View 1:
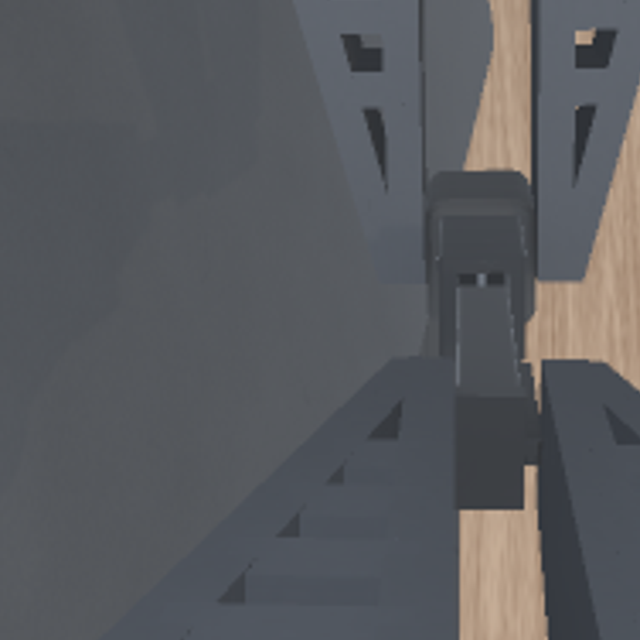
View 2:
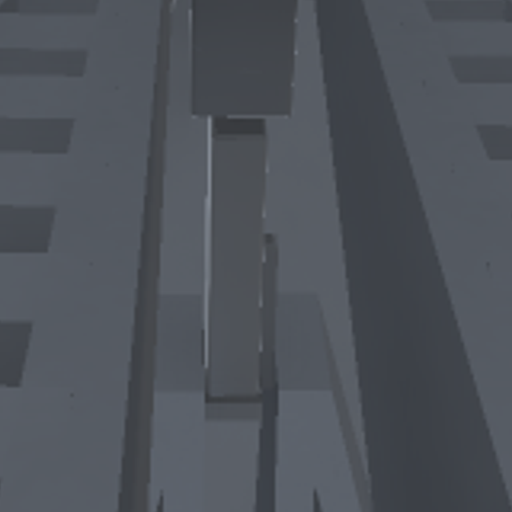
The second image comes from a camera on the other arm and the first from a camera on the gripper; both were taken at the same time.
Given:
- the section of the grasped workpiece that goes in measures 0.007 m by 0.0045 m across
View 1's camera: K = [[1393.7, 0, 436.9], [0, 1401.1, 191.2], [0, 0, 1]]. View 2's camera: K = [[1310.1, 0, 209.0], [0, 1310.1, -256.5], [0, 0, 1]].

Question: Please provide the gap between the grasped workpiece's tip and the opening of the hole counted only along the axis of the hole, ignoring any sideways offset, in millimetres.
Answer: 3.0 mm
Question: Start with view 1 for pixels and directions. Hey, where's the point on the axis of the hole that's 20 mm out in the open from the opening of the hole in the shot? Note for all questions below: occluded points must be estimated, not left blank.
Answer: [486, 404]
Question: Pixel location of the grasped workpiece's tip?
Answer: [482, 322]
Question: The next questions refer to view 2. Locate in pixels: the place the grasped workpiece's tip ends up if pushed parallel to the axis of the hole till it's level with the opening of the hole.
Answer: [238, 80]
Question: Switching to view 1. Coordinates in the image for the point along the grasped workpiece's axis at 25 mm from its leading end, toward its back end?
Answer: [488, 435]
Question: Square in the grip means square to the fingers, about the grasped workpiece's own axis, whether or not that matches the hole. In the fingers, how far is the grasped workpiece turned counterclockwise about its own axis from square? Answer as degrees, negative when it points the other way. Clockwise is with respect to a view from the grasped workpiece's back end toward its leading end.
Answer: 0
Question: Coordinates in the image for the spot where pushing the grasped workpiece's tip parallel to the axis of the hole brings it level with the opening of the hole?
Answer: [482, 309]
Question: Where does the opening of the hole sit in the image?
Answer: [482, 310]
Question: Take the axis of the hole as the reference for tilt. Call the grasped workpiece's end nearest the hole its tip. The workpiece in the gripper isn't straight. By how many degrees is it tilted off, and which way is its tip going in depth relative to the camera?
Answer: 3°, tip away from the camera
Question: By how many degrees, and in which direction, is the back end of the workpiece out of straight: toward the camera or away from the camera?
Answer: 3°, toward the camera
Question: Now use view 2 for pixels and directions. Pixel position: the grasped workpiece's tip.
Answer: [237, 111]
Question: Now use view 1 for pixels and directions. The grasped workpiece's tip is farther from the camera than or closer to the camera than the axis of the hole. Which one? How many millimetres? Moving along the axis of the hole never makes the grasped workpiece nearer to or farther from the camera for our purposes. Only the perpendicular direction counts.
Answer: closer, 0.1 mm
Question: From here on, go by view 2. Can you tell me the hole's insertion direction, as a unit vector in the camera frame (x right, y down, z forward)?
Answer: [0.02, -0.93, -0.36]
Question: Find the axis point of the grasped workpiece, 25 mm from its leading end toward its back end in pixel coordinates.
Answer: [231, 354]
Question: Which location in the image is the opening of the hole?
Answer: [239, 80]
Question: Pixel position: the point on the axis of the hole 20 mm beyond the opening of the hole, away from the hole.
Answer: [233, 272]
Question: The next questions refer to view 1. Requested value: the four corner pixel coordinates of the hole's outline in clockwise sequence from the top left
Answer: [456, 273], [508, 272], [509, 347], [457, 348]
